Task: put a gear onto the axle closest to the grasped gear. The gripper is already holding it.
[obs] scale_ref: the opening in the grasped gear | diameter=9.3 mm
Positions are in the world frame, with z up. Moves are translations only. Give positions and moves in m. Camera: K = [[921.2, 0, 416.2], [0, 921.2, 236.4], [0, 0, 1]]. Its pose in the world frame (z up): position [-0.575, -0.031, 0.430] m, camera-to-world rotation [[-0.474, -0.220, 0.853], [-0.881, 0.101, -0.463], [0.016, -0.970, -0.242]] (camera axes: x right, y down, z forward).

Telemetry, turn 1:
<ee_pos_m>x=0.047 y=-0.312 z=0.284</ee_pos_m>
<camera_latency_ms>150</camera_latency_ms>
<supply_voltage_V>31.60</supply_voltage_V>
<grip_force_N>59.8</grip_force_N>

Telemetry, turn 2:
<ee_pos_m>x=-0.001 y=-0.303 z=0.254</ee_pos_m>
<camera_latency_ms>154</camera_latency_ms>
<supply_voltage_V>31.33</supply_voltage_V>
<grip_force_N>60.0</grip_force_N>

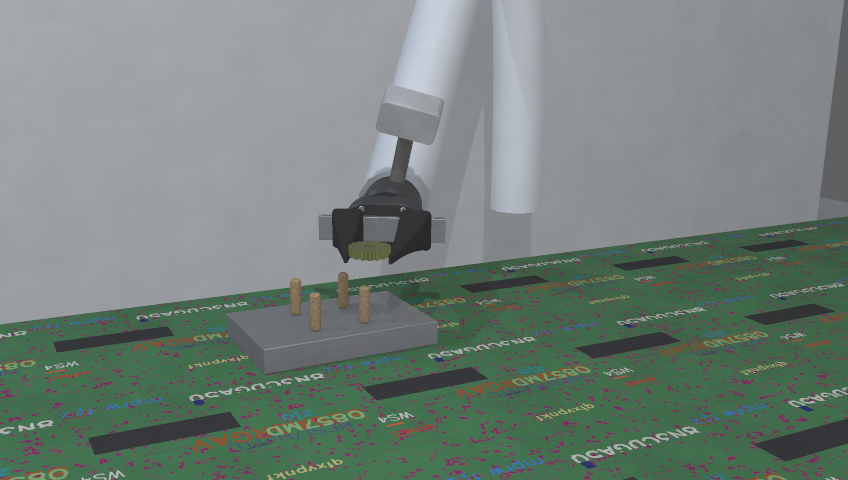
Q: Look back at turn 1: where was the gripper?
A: x=0.047 y=-0.312 z=0.284

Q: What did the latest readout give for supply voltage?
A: 31.33 V
